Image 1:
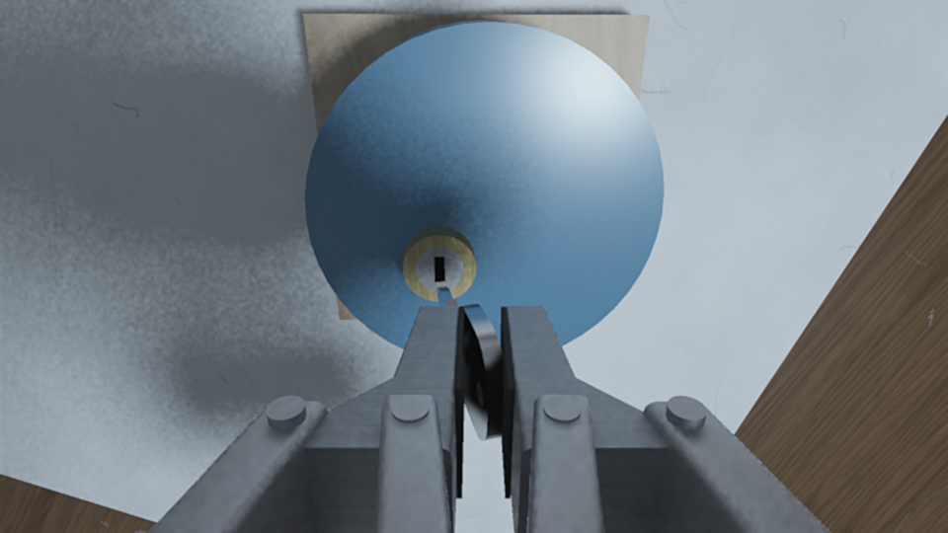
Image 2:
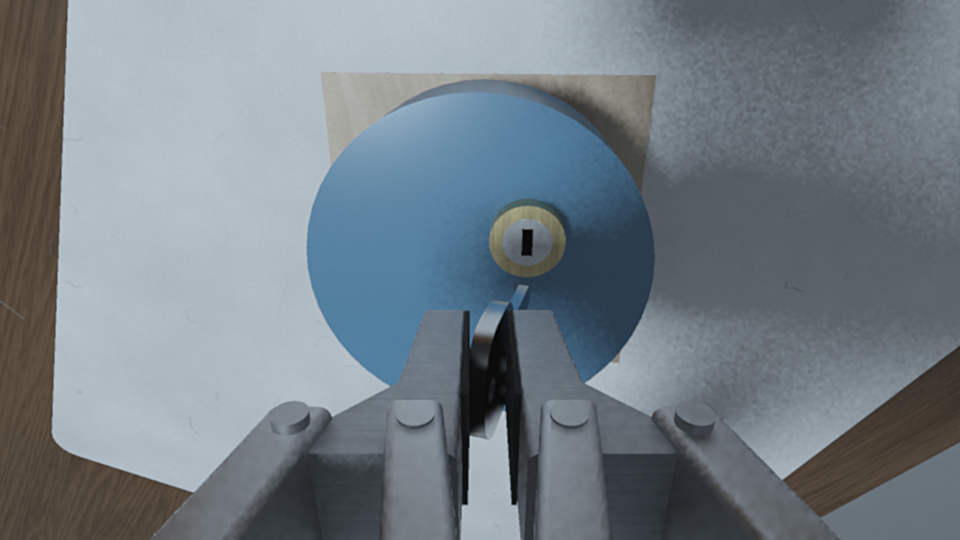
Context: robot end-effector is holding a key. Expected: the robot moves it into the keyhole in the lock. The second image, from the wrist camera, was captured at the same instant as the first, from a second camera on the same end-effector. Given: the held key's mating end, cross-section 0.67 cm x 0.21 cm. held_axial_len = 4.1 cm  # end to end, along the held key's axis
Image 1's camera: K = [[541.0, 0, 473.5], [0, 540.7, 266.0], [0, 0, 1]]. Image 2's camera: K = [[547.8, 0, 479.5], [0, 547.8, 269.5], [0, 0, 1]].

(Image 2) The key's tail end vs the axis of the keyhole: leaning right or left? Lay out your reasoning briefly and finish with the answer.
Tip at (525, 293)
30 mm back along its center line: (493, 365)
If it were straight, that would be at (527, 371)
The difference has a component of 34.1 px left
At about 5.7 px/mm, that's 34.1 / 5.7 = 6.0 mm
Its tail end leans asin(6.0 / 30) = 12° that way, so its tip points right
Answer: Left
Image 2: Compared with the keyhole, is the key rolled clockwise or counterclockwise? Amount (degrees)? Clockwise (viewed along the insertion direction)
0°
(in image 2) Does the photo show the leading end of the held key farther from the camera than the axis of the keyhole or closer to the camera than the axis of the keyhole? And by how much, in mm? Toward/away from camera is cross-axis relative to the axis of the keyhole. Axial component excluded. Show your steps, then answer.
Image 2: tip at (525, 293), keyhole at (527, 242)
Image 1: tip at (441, 290), keyhole at (439, 269)
Let g be the gap along the axis, d the offset away from image 2's camera, and s the offset to the right in image 2
s ≈ -0.7 mm
In image 2 it looks 11.4 mm out along the axis: 0.37 g + 0.93 d + 0.01 s = 11.4
In image 1 it looks 4.9 mm out along the axis: 0.43 g - 0.9 d + 0.06 s = 4.9
Solving: g = 20.3 mm, d = 4.2 mm
Answer: 4.2 mm farther
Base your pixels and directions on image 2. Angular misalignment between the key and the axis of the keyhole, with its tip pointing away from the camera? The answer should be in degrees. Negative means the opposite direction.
2
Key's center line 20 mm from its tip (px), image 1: (463, 338)
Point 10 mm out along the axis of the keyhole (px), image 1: (439, 286)
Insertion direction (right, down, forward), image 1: [-0.07, -0.42, 0.90]
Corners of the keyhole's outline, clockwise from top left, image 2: (522, 228), (533, 228), (532, 256), (521, 255)
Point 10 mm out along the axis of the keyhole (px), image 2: (527, 258)
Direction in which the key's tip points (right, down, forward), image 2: [0.27, -0.39, 0.88]
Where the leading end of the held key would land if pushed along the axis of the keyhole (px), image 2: (524, 257)
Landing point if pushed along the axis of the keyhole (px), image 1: (440, 254)
